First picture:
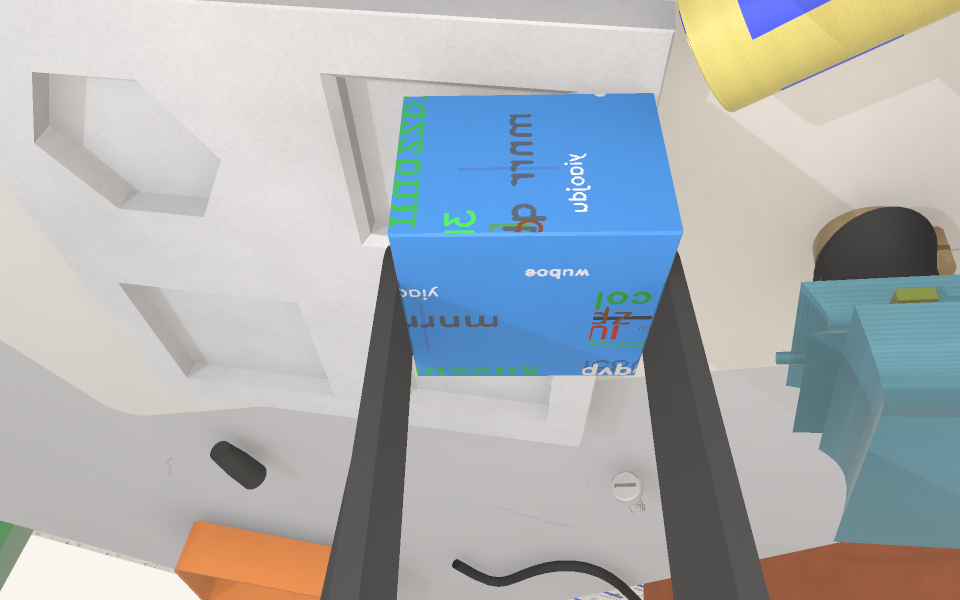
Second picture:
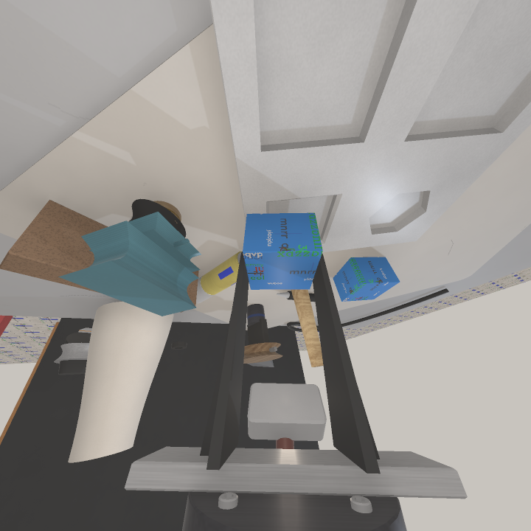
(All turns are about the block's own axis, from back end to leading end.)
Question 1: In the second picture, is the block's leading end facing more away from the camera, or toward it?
Away
